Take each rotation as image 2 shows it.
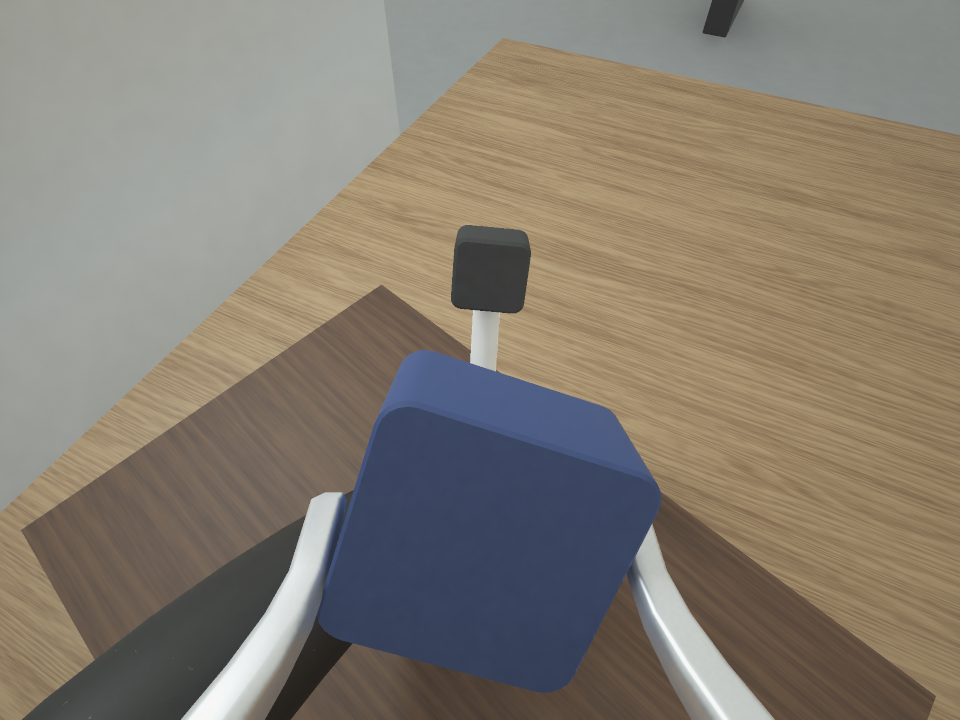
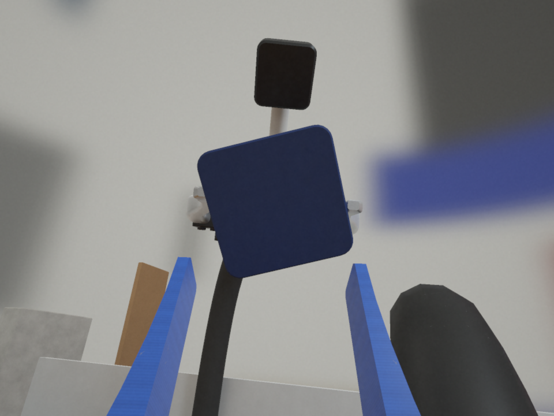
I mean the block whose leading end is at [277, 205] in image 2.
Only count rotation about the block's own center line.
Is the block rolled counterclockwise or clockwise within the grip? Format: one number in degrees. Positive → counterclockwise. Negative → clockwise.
+18.9

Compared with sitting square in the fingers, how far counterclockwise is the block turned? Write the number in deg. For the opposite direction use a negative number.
+18.9
